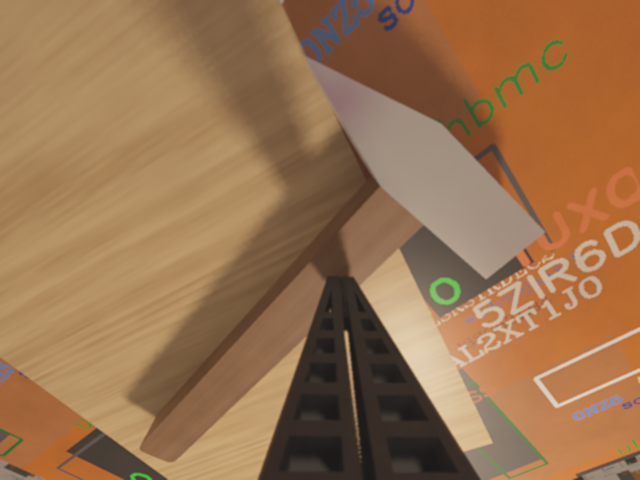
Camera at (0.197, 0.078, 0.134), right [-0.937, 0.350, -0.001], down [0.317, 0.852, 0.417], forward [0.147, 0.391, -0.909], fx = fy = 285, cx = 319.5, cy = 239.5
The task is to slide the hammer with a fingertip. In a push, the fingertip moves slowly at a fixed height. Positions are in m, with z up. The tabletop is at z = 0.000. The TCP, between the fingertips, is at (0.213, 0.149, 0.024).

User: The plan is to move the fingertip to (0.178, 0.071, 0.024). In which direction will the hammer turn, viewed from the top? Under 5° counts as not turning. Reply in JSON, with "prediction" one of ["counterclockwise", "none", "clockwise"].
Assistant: {"prediction": "clockwise"}
